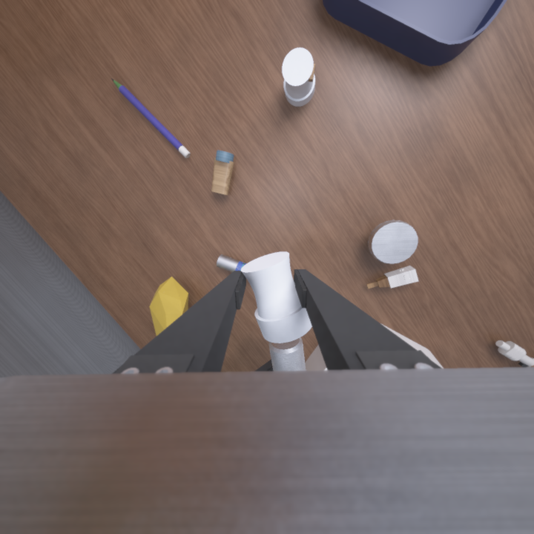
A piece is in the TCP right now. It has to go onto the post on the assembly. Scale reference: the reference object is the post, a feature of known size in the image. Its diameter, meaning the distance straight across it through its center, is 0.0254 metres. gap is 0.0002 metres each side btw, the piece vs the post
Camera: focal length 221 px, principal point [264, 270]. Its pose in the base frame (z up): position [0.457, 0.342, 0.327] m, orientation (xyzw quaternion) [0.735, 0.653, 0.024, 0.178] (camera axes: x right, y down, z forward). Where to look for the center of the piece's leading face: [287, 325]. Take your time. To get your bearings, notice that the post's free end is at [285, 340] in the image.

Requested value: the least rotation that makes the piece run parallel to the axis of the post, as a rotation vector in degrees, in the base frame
[0, -2, -10]

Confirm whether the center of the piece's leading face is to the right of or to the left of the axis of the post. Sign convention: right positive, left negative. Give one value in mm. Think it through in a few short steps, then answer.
Leading end at [287, 325], post at [285, 340]
Gap along the axis ≈ 17.6 mm
Pushed straight on, it lands at [290, 347]
Its miss has a component of 4.3 px right
Scale that way ≈ 1.38 px/mm
Offset = 4.3 / 1.38 = 3.1 mm
Answer: 3.1

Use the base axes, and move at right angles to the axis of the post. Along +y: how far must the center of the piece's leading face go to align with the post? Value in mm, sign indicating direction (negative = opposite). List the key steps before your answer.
Move right ≈ -3.1 mm, along [0.00, 0.98, -0.18]
Move to the far side ≈ 9.1 mm, along [-0.02, -0.18, -0.98]
y: -3.1 × 0.98 + 9.1 × -0.18 = -4.7 mm
Answer: -4.7

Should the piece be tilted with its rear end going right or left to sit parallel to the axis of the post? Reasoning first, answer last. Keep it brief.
Leading end at [287, 325]
30 mm back along its center line: [273, 287]
If it were straight, that would be at [282, 285]
The difference has a component of 8.3 px left
At about 1.55 px/mm, that's 8.3 / 1.55 = 5.4 mm
Its rear end leans asin(5.4 / 30) = 10° that way, so its leading end points right
Answer: right

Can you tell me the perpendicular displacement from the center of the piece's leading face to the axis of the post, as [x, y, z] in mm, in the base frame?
[-0.2, -4.8, -8.4]

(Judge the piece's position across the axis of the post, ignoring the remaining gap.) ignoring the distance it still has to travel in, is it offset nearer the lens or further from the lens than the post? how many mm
nearer the lens, 9.1 mm
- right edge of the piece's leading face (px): [313, 318]
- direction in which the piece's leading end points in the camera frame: [0.32, 0.90, 0.28]
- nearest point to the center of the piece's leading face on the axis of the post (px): [282, 319]
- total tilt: 10°
